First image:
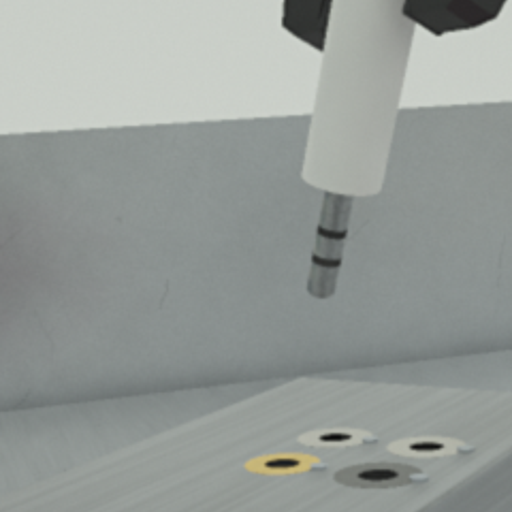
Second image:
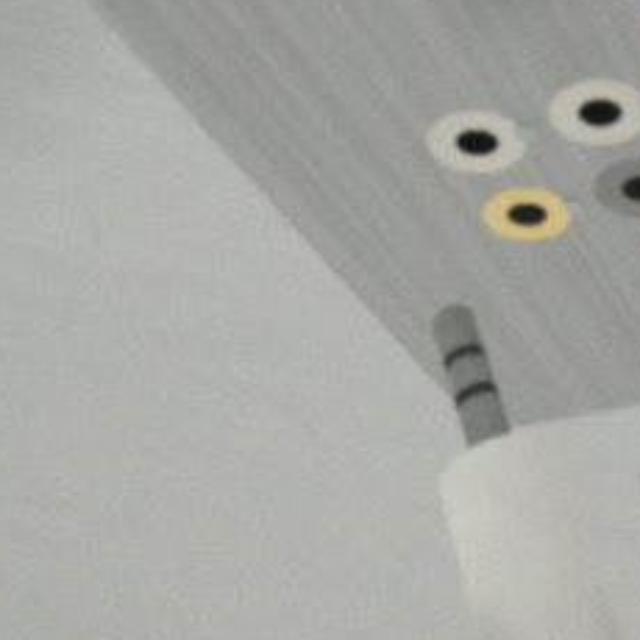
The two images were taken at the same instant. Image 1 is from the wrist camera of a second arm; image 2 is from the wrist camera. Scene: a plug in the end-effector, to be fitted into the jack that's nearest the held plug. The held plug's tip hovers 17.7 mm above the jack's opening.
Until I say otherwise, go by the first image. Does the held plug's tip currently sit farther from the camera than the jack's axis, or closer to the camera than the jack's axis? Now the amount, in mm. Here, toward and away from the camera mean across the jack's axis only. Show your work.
The first image: tip at (319, 294), jack at (335, 437)
The second image: tip at (450, 313), jack at (477, 142)
Let g be the gap along the axis, d the offset away from the first image's camera, and s the offset to the right in the first image
s ≈ -1.0 mm
In the first image it looks 17.3 mm out along the axis: 0.97 g + 0.26 d = 17.3
In the second image it looks -1.0 mm across the axis (right is positive): -0.84 d + 0.54 s = -1.0
Solving: g = 17.7 mm, d = 0.5 mm
Answer: farther, 0.5 mm
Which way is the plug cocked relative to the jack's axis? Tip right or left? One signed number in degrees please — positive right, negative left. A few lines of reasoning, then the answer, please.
Tip at (319, 294)
30 mm back along its center line: (369, 39)
If it were straight, that would be at (306, 33)
The difference has a component of 60.9 px right
At about 9.05 px/mm, that's 60.9 / 9.05 = 6.7 mm
Its rear end leans asin(6.7 / 30) = 13° that way, so its tip points left
Answer: -13
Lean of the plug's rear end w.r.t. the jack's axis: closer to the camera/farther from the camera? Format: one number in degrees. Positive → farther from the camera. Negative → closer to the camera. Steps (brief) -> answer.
If it were straight, the plug would be seen about 82° from end-on
It's seen about 68° from end-on
Its rear end leans 82 - 68 = 14° closer to the camera, so its tip points farther from the camera
Answer: -14
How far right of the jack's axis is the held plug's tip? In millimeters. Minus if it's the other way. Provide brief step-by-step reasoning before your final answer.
Tip at (319, 294), jack at (335, 437)
Gap along the axis ≈ 17.7 mm
Pushed straight in, it lands at (327, 436)
Its miss has a component of 7.9 px left
Scale that way ≈ 8.15 px/mm
Offset = 7.9 / 8.15 = 1.0 mm
Answer: -1.0
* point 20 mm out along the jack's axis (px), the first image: (327, 275)
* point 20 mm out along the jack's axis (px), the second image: (461, 336)
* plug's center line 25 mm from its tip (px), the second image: (542, 611)
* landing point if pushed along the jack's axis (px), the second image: (465, 144)
